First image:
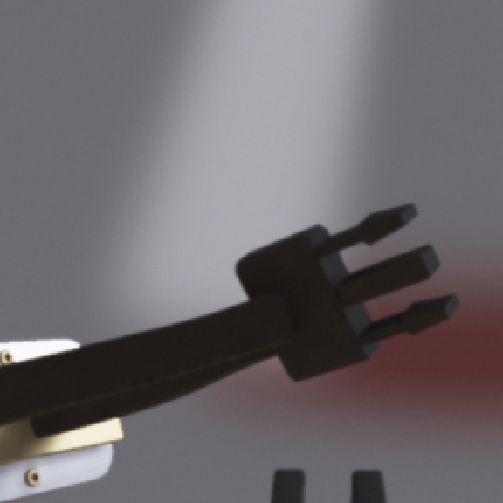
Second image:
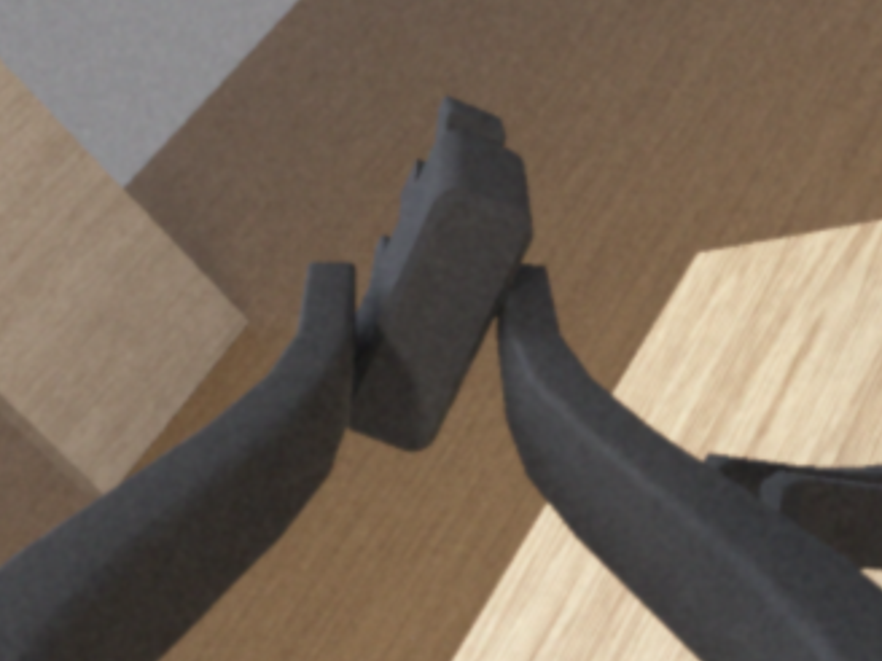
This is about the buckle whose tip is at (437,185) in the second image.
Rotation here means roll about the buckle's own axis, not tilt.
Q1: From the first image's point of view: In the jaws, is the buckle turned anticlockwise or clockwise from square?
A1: anticlockwise
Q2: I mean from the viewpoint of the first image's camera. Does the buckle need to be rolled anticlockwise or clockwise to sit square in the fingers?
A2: clockwise
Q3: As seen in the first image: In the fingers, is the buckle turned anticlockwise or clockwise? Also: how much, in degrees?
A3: anticlockwise, 22°
